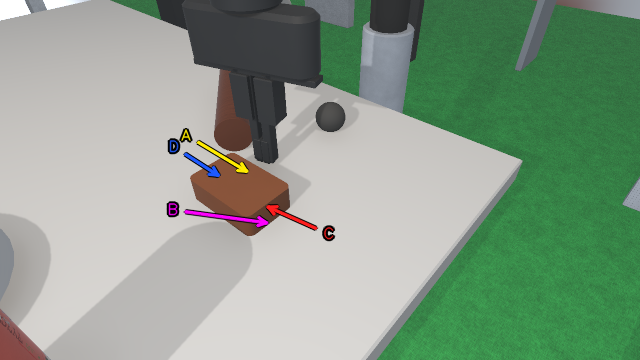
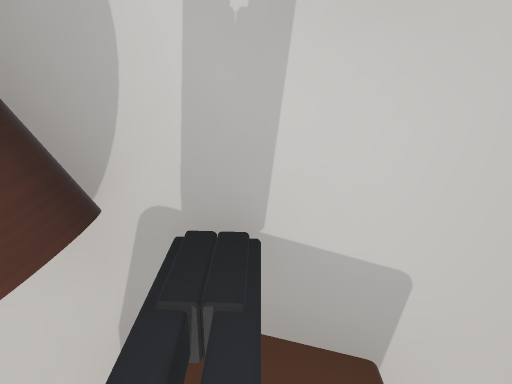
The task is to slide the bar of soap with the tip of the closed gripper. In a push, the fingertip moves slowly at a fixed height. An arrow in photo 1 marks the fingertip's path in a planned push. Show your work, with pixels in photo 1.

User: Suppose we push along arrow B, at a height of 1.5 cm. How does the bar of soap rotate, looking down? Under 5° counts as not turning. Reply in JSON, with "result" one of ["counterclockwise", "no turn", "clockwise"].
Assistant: Center of mass: (240, 191)
Path: (186, 211) to (266, 222)
Looking along the push, its line passes 3.7 cm right of the center of mass.
Pushing on the right turns it counterclockwise.
Answer: {"result": "counterclockwise"}
